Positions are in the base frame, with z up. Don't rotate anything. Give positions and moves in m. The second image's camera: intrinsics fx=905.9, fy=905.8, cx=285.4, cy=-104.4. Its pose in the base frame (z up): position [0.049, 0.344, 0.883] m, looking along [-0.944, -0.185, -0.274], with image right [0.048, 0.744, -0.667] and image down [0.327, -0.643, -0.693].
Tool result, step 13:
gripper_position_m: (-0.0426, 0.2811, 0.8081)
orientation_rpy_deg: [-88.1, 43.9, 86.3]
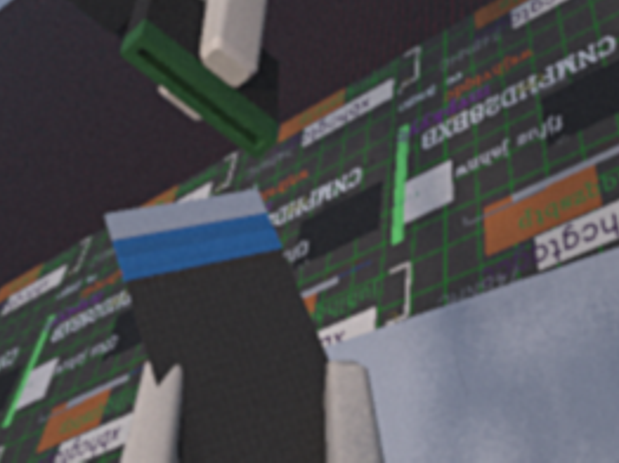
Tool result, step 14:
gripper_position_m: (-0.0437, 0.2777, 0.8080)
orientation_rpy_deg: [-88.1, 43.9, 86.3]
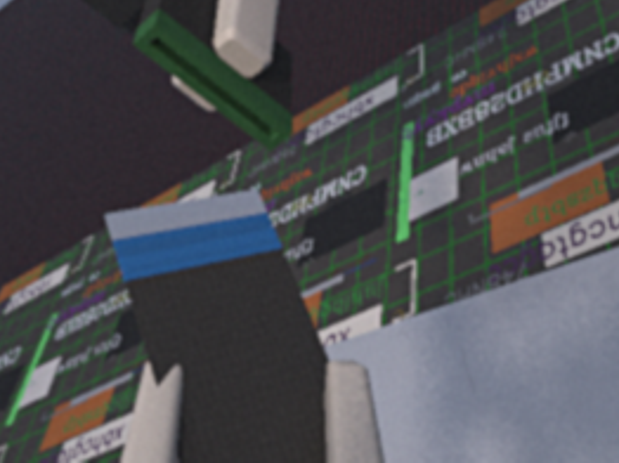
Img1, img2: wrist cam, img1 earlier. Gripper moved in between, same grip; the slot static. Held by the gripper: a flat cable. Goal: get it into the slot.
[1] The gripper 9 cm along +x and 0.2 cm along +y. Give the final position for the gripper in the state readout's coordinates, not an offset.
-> (0.0463, 0.2797, 0.8080)

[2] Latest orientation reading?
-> [-88.1, 43.9, 86.3]
